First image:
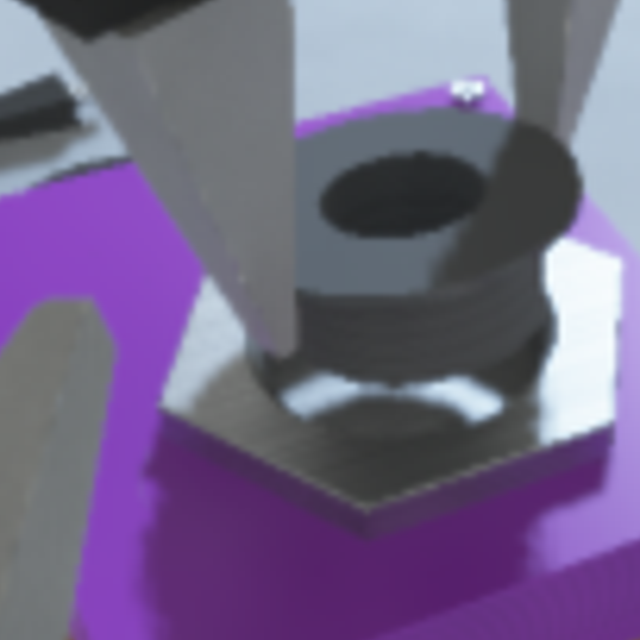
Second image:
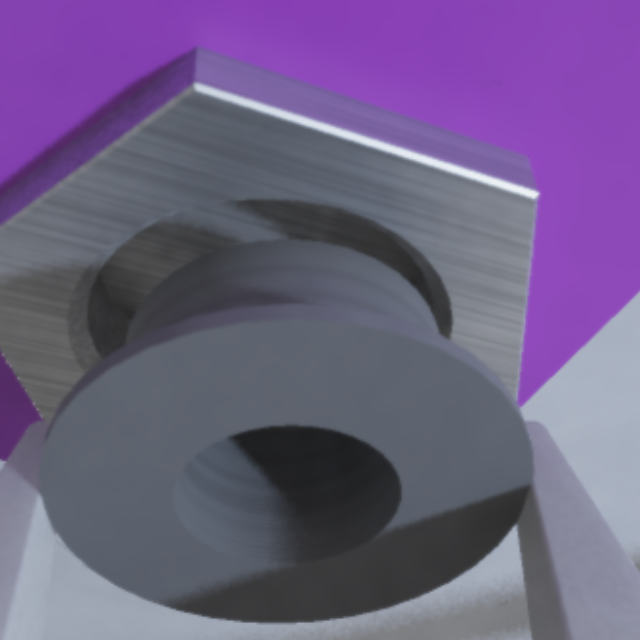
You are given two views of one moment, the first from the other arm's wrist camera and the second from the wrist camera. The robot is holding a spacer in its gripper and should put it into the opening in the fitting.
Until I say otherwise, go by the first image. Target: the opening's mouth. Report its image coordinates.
[403, 328]

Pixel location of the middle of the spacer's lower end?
[420, 309]

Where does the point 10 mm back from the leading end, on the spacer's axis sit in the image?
[411, 251]

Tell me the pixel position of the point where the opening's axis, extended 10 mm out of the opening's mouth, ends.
[399, 274]

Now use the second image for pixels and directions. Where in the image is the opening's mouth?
[261, 342]

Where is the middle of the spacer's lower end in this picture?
[283, 365]

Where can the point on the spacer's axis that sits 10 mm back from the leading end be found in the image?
[285, 430]

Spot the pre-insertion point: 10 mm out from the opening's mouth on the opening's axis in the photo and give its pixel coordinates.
[262, 411]

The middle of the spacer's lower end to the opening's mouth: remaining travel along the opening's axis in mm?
2.7 mm

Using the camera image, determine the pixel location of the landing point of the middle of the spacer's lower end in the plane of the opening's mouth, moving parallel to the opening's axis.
[282, 347]

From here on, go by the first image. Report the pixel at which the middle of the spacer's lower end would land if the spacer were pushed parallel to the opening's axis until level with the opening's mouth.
[421, 323]

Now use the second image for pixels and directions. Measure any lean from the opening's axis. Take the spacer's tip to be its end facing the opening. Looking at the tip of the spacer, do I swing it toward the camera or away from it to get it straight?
Toward

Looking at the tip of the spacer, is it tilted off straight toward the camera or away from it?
Away
